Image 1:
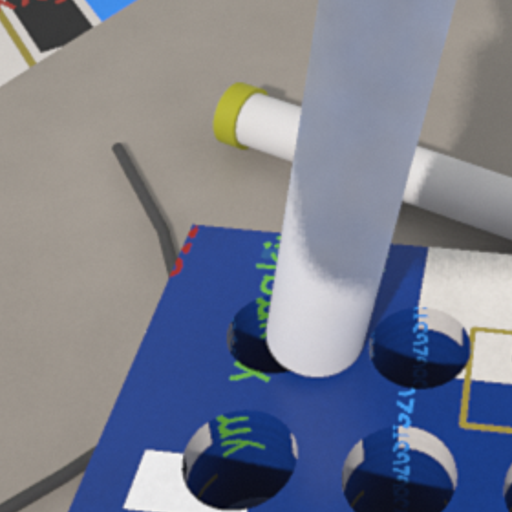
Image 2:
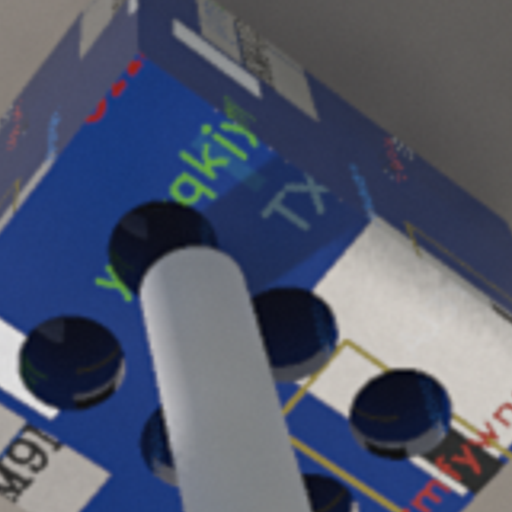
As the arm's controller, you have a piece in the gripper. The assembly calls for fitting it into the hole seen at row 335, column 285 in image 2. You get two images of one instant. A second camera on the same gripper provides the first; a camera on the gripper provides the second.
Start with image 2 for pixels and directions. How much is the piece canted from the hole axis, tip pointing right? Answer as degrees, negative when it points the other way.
-4

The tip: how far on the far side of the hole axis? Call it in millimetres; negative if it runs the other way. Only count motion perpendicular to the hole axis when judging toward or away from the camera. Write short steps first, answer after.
Image 2: tip at (191,287), hole at (285,335)
Image 1: tip at (314,337), hole at (420,346)
Let g be the gap along the axis, d the offset away from image 2's camera, and s the offset to the right in image 2
s ≈ -10.7 mm
In image 2 it looks -8.0 mm out along the axis: 0.44 g + 0.9 d + 0.05 s = -8.0
In image 1 it looks 1.0 mm out along the axis: 0.63 g - 0.61 d + 0.49 s = 1.0
Solving: g = 1.3 mm, d = -8.9 mm
Answer: -8.9

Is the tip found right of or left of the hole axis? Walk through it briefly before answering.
Tip at (191,287), hole at (285,335)
Gap along the axis ≈ 1.3 mm
Pushed straight in, it lands at (191,282)
Its miss has a component of 85.6 px left
Scale that way ≈ 7.97 px/mm
Offset = 85.6 / 7.97 = 10.7 mm
Answer: Left

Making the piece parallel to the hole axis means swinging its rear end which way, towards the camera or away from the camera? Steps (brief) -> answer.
Tip at (191,287)
30 mm back along its center line: (229,439)
If it were straight, that would be at (202,400)
The difference has a component of 44.8 px away from the camera
At about 8.01 px/mm, that's 44.8 / 8.01 = 5.6 mm
Its rear end leans asin(5.6 / 30) = 11° that way, so its tip points towards the camera
Answer: Towards

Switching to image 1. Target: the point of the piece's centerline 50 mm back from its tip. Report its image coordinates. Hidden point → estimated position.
(374,59)

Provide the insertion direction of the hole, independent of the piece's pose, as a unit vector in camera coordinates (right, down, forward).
[-0.03, 0.80, 0.60]

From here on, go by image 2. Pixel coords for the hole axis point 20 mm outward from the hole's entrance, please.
(299,409)

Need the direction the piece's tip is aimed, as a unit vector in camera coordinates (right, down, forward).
[-0.17, -0.58, 0.79]

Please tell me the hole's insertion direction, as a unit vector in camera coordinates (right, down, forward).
[-0.07, -0.44, 0.90]

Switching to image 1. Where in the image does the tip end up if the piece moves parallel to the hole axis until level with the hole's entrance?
(315,344)

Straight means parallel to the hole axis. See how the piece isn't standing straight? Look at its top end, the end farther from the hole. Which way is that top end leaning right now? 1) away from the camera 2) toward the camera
2

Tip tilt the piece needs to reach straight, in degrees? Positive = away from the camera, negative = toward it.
-6°
